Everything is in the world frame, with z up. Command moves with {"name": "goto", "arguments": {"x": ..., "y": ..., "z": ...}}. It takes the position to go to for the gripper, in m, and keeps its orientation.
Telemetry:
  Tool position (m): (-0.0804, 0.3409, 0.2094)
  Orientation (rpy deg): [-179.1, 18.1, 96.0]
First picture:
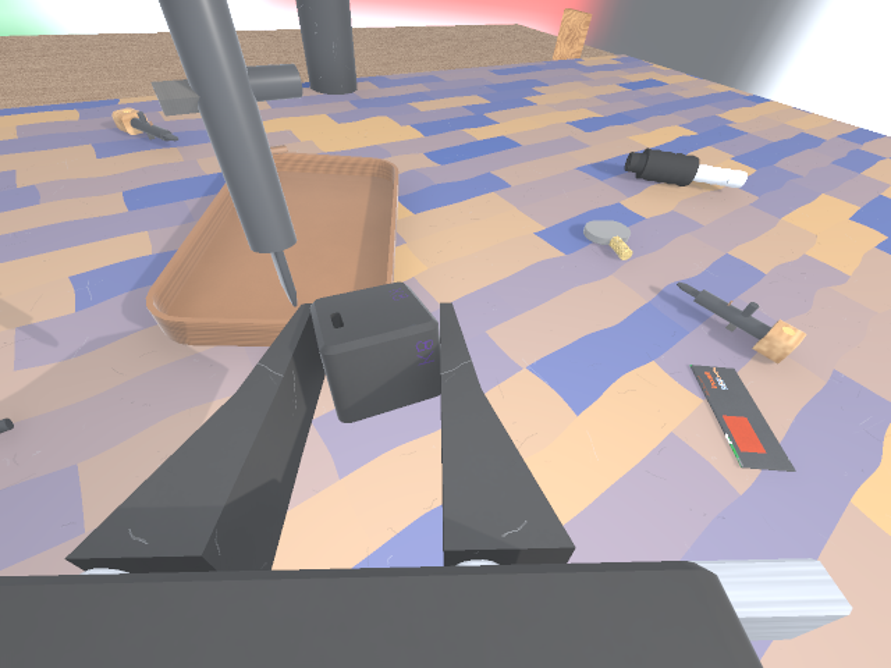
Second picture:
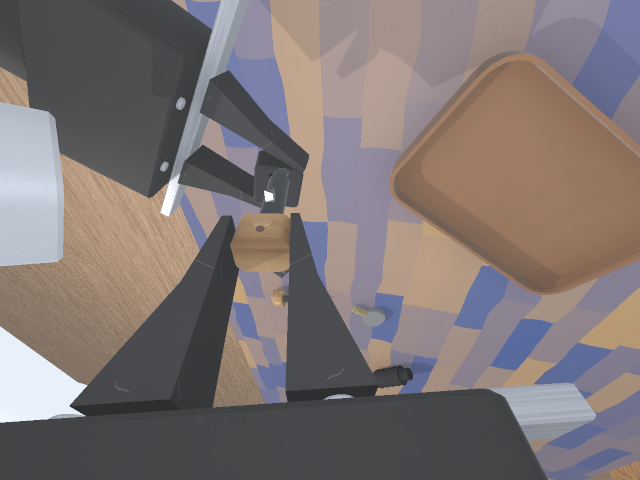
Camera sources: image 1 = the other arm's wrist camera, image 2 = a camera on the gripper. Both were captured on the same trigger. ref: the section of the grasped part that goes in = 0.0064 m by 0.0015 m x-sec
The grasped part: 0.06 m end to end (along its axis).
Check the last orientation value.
[-179.1, 18.1, 96.0]
